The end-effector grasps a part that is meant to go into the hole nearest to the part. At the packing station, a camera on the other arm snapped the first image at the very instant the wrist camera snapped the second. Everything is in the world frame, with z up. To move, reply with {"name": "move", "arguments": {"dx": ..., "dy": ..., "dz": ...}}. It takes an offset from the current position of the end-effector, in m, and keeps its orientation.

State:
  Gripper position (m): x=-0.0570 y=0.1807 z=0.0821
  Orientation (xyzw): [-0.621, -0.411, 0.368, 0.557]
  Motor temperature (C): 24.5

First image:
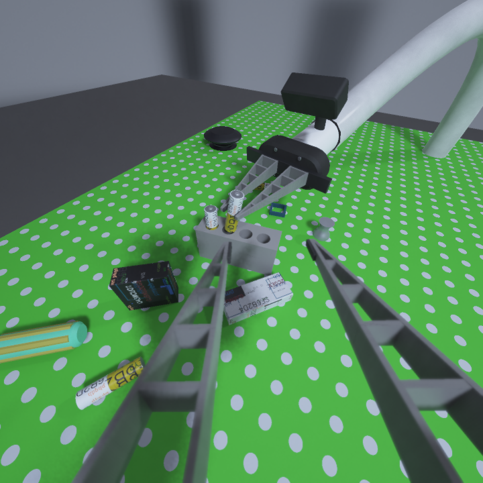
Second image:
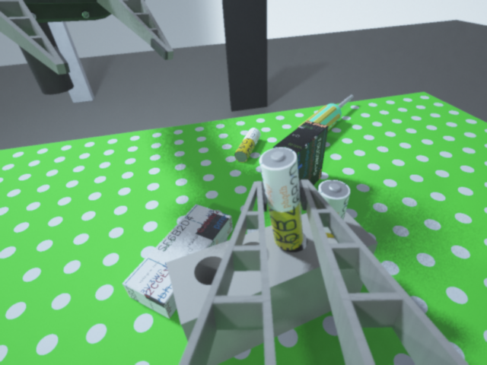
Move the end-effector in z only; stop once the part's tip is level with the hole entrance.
{"name": "move", "arguments": {"dx": 0.0000, "dy": 0.0000, "dz": -0.0028}}
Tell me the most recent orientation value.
[-0.621, -0.411, 0.368, 0.557]
